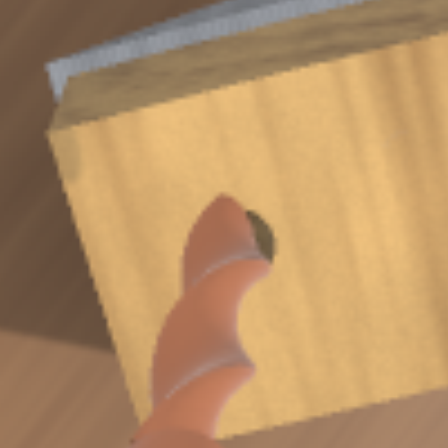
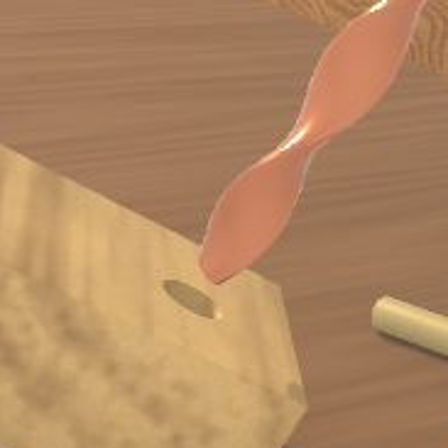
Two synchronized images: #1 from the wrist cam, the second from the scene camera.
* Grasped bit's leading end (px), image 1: (233, 232)
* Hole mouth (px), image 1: (233, 246)
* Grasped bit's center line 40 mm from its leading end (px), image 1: (198, 392)
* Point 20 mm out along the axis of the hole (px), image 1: (235, 314)
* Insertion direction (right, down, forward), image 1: [0.05, -0.41, 0.91]
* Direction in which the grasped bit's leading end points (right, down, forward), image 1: [0.14, -0.41, 0.90]
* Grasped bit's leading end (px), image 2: (210, 269)
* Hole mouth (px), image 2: (192, 299)
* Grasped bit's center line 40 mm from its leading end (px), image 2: (378, 39)
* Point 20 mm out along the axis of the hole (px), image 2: (260, 185)
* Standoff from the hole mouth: 7 mm
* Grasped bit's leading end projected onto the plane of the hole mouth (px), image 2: (187, 307)
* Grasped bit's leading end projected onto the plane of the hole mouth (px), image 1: (233, 212)
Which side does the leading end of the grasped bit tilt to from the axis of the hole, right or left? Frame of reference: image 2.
Left
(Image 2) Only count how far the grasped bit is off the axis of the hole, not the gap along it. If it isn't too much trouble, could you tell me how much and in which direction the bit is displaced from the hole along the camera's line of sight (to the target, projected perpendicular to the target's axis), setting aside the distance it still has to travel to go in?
5 mm toward the camera
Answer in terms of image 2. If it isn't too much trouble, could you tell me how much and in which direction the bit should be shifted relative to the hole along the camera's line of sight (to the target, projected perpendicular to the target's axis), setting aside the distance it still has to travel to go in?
5 mm away from the camera
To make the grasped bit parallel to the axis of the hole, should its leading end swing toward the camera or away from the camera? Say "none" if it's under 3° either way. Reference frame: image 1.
none
